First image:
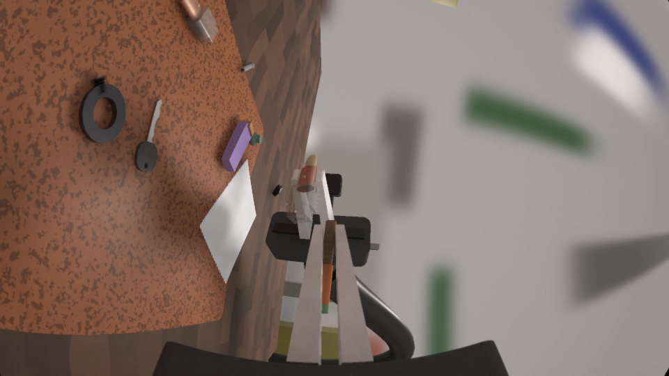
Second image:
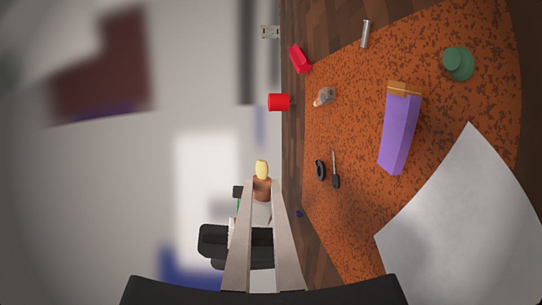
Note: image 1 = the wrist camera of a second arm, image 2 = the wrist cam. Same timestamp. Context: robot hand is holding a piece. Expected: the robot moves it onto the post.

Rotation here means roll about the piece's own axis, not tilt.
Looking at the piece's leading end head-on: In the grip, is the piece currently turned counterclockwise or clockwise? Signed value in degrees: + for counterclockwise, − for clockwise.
20

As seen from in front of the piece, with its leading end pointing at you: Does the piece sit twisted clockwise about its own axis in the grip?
No

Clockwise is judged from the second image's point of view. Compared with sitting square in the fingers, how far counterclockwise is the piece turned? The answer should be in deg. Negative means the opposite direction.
-20
